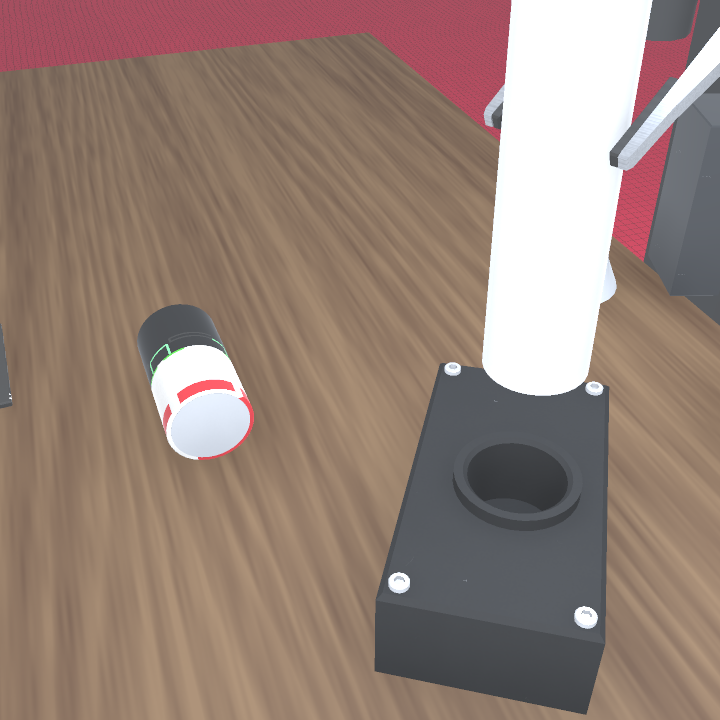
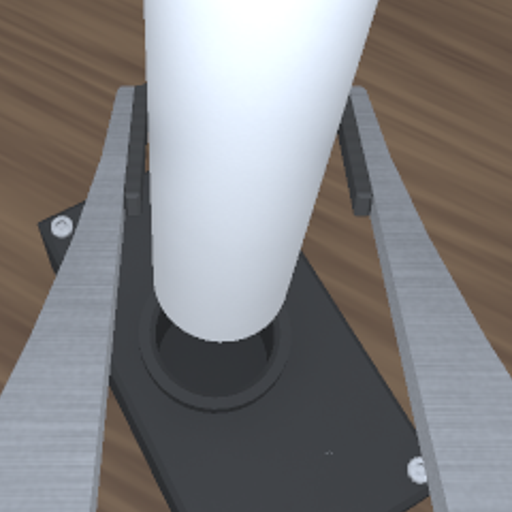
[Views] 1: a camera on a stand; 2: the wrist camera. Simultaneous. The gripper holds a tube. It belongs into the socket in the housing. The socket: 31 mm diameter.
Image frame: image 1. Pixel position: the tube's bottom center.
(535, 362)

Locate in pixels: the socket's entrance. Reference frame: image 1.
(517, 473)

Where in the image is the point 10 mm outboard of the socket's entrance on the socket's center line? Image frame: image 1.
(521, 449)

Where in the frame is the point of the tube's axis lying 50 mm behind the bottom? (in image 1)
(555, 200)

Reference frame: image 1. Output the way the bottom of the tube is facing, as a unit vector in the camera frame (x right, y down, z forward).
[0.02, 0.81, 0.59]

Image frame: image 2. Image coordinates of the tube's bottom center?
(220, 275)

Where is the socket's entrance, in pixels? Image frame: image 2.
(215, 331)

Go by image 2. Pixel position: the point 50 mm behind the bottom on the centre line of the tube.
(234, 171)

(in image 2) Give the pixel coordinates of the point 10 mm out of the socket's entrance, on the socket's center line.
(216, 318)

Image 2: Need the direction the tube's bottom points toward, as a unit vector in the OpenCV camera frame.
[-0.03, 0.52, 0.86]

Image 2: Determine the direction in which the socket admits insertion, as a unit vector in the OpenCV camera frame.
[-0.01, 0.52, 0.86]

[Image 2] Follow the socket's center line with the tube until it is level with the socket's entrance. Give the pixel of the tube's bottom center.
(215, 334)

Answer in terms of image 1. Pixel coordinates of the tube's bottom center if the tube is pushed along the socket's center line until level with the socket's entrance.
(519, 471)

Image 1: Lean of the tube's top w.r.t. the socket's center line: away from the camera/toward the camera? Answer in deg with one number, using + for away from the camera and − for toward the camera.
0

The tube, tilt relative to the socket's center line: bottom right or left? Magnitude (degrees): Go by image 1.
Right, 1 degree

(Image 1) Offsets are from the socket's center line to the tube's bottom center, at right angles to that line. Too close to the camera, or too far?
Too far.

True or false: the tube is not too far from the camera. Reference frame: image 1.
False

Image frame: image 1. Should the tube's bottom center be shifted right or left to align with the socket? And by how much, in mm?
Left, 0.4 mm
